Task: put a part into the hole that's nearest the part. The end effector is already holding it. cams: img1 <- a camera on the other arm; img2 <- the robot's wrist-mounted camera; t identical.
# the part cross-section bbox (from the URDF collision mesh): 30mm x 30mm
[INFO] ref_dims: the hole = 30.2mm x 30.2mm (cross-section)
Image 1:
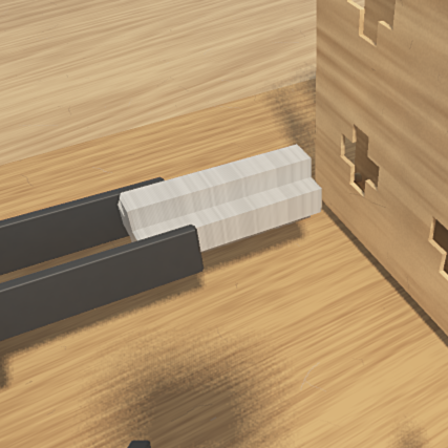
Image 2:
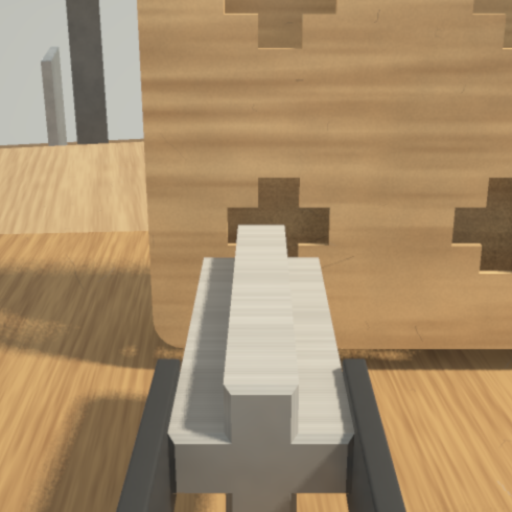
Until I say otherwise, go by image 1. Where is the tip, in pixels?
(306, 181)
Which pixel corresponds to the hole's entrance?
(359, 161)
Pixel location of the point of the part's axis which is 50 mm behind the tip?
(195, 215)
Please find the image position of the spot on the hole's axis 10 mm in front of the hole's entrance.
(339, 167)
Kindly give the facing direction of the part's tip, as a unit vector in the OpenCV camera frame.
[0.86, -0.35, 0.38]
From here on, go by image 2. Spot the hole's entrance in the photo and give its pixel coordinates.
(278, 226)
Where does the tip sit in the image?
(261, 276)
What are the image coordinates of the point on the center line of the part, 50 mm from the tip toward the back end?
(261, 380)
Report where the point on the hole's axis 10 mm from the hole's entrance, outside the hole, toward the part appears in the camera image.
(279, 238)
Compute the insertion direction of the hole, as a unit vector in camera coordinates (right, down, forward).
[0.00, -0.30, 0.95]
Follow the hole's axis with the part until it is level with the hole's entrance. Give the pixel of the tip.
(261, 244)
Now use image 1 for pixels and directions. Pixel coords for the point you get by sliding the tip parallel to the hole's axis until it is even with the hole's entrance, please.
(352, 167)
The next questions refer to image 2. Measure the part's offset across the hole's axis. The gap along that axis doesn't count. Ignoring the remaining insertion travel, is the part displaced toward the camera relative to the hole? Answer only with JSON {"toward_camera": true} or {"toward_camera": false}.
{"toward_camera": false}
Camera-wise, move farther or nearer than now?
Nearer
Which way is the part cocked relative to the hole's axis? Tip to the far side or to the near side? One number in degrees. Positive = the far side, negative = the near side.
0
